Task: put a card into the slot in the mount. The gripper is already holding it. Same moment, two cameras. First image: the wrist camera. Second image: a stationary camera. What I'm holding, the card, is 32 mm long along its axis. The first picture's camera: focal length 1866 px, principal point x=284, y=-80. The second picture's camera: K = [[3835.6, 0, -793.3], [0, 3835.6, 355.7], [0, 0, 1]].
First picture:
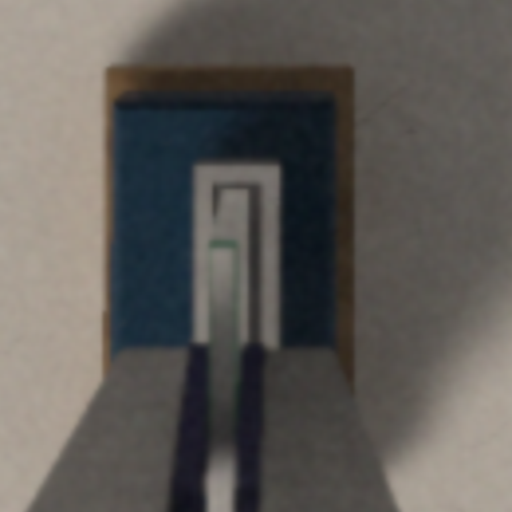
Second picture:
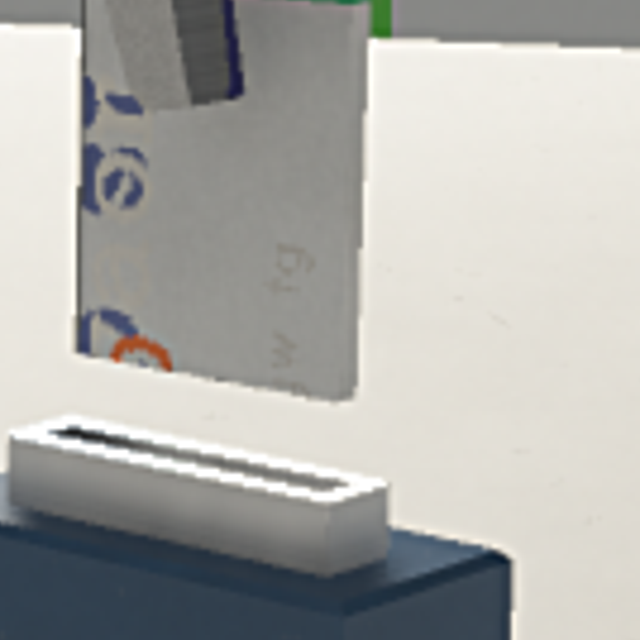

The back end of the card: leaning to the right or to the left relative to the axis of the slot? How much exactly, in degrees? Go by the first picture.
0°
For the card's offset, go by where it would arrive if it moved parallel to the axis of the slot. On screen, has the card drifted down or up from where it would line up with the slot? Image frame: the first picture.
Up
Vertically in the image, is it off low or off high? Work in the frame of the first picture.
High
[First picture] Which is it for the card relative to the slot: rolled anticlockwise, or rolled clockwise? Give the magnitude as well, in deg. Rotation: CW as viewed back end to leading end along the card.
0°
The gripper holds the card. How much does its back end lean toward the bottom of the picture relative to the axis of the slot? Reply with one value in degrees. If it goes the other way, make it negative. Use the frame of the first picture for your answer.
0
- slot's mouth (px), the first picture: x=236, y=329
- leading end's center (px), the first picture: x=235, y=327
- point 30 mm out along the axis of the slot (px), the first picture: x=226, y=410
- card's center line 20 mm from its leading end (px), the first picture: x=228, y=380
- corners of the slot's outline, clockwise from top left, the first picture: x=212, y=183, x=261, y=183, x=261, y=476, x=212, y=476
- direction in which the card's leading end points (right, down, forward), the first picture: [0.00, 0.02, 1.00]
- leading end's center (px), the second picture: x=211, y=376
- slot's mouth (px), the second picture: x=193, y=457
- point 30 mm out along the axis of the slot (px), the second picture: x=203, y=64
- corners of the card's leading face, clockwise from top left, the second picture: x=74, y=355, x=91, y=350, x=356, y=399, x=339, y=404
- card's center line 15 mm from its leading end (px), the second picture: x=216, y=180
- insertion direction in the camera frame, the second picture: [0.03, 0.98, 0.22]
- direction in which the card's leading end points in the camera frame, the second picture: [0.03, 0.98, 0.22]
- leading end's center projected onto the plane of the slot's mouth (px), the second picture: x=209, y=460
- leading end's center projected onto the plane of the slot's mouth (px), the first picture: x=237, y=313
